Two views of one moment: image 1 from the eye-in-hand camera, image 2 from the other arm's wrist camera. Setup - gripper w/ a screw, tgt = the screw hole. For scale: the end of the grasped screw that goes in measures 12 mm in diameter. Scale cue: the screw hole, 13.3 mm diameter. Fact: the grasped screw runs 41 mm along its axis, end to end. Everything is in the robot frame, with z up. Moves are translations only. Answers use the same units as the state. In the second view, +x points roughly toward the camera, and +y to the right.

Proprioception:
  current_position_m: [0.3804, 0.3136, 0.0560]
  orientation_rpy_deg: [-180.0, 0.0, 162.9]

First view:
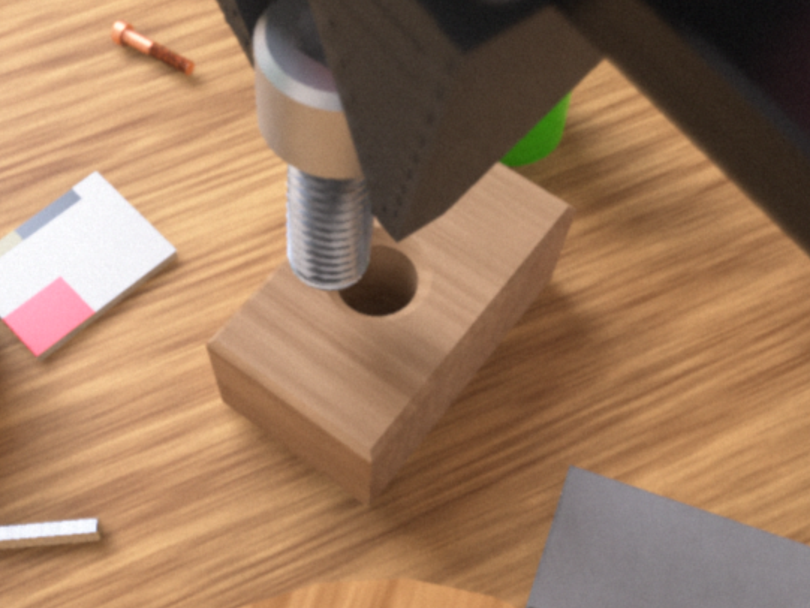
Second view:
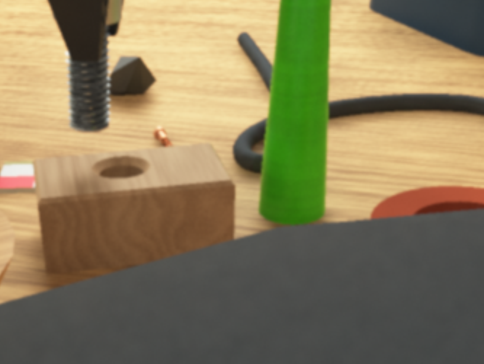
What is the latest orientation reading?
[-180.0, 0.0, 162.9]
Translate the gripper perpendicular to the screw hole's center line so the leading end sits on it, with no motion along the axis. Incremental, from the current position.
[0.0031, 0.0081, 0.0000]
